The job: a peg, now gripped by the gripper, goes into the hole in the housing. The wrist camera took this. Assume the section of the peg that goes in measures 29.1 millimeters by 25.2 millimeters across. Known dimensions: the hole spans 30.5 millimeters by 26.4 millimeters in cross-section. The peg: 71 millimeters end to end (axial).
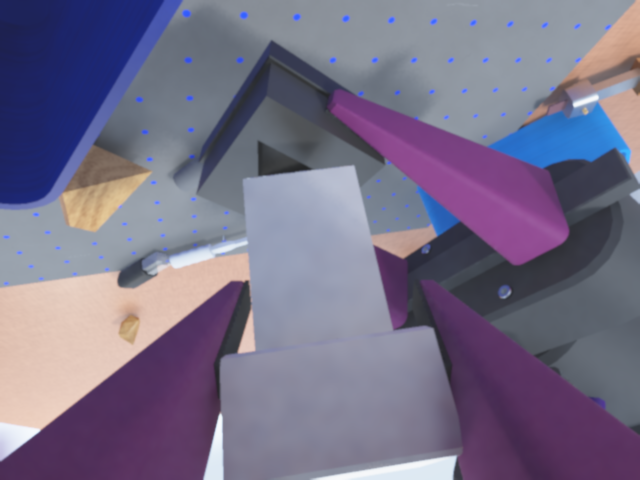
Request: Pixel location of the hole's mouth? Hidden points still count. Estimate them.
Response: (286, 180)

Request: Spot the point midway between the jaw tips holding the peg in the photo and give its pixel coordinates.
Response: (331, 293)

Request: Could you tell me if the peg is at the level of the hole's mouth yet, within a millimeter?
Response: No

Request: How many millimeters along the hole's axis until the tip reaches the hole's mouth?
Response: 12.0 mm

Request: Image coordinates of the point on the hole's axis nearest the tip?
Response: (284, 210)

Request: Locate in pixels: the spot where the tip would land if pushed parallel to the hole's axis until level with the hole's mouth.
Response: (301, 159)

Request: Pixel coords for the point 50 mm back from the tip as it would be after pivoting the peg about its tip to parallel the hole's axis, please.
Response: (291, 364)

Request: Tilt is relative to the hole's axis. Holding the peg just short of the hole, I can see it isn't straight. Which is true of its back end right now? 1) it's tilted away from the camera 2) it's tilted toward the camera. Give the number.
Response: 1

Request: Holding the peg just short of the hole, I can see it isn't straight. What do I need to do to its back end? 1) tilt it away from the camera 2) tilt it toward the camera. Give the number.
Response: 2

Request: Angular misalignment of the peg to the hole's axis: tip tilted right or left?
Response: Left

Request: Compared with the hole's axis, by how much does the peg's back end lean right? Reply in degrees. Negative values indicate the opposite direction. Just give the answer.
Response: +9

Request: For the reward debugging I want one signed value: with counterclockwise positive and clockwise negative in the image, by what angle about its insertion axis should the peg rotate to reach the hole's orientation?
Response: -37°

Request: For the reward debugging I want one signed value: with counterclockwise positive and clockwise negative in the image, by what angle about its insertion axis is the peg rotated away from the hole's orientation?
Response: 37°

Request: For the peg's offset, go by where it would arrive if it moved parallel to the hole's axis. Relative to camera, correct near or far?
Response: Far

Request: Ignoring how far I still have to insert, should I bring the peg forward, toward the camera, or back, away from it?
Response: I should bring it back.
